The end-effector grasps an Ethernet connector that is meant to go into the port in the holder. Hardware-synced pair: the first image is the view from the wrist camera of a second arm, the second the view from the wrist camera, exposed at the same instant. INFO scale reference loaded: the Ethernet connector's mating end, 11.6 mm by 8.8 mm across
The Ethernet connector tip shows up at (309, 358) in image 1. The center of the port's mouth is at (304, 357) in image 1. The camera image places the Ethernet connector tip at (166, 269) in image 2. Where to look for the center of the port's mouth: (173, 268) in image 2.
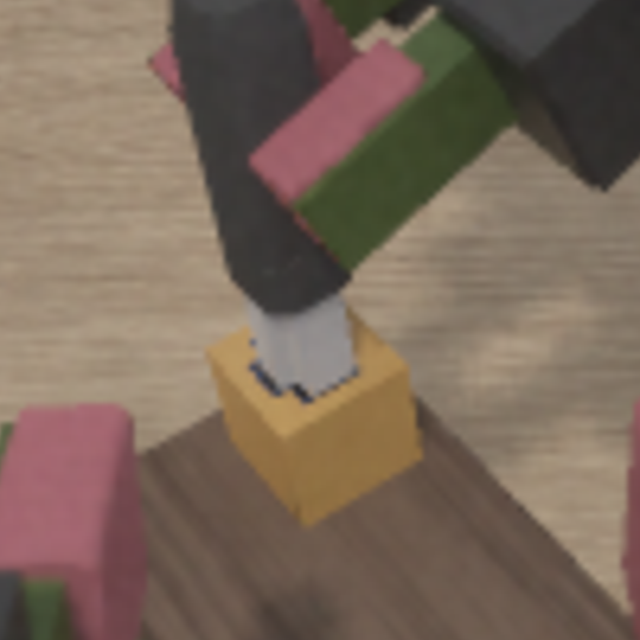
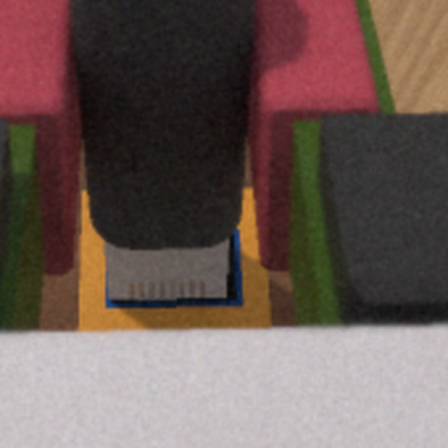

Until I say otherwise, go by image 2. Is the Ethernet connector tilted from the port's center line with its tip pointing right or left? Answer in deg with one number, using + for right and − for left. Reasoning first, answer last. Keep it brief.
Tip at (166, 269)
30 mm back along its center line: (164, 100)
If it were straight, that would be at (164, 100)
The difference has a component of 0.0 px right
At about 11.83 px/mm, that's 0.0 / 11.83 = 0.0 mm
Its tail end leans asin(0.0 / 30) = 0° that way
Answer: 0
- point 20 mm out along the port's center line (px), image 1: (279, 240)
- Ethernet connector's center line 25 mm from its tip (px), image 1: (276, 210)
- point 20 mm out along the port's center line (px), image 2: (172, 162)
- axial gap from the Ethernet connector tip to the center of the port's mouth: 0.1 mm
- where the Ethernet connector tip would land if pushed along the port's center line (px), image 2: (166, 270)
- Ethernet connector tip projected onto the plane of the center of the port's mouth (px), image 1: (309, 359)
